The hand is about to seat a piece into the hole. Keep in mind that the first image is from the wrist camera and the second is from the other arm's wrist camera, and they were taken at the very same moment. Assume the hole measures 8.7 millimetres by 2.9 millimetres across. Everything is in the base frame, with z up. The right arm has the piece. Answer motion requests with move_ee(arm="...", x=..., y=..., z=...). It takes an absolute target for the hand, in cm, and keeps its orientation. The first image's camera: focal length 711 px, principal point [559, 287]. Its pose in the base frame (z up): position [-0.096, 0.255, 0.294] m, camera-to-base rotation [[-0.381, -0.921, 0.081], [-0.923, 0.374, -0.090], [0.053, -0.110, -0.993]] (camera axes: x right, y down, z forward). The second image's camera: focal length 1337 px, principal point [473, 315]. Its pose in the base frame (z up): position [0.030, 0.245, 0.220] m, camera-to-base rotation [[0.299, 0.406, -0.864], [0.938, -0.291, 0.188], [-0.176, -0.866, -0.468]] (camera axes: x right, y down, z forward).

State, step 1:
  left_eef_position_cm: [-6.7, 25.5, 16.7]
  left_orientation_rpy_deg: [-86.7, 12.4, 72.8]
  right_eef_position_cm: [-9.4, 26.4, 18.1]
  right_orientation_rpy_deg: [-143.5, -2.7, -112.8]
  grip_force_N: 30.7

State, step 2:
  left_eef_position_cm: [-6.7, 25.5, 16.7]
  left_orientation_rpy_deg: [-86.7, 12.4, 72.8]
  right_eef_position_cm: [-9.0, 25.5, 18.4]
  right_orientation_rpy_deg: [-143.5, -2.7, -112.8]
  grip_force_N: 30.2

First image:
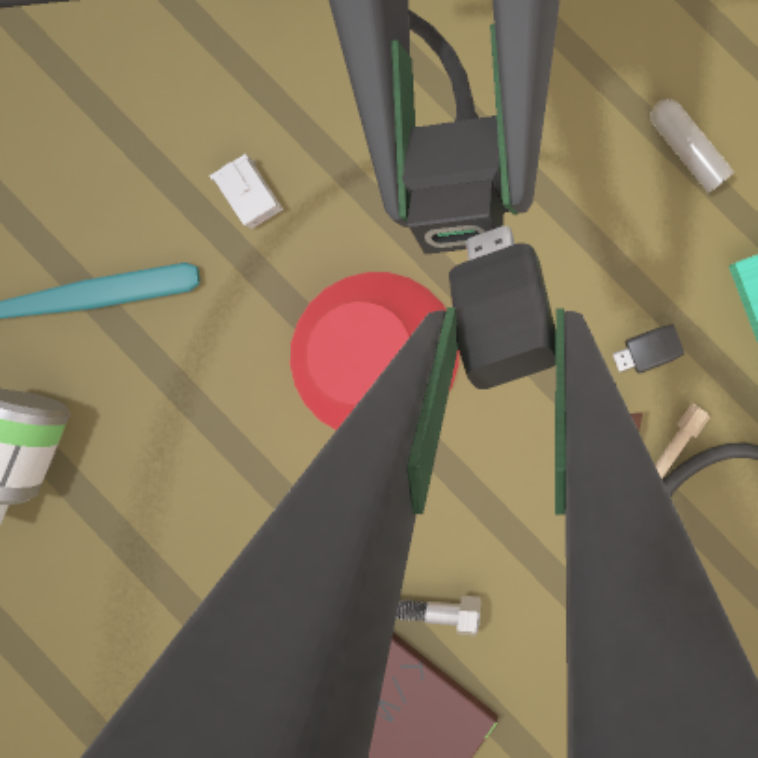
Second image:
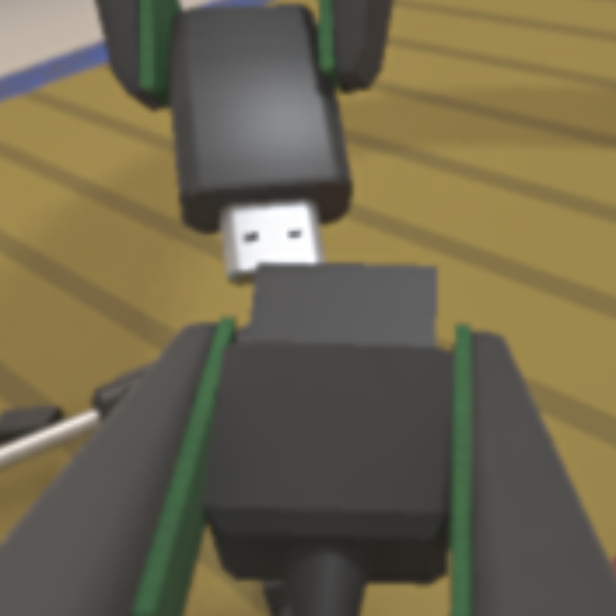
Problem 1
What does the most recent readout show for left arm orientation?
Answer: [-86.7, 12.4, 72.8]

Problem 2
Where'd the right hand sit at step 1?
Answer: [-9.4, 26.4, 18.1]

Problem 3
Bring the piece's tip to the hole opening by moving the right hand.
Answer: move_ee(arm="right", x=-8.8, y=26.0, z=18.2)

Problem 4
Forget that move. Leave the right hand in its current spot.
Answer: move_ee(arm="right", x=-9.0, y=25.5, z=18.4)
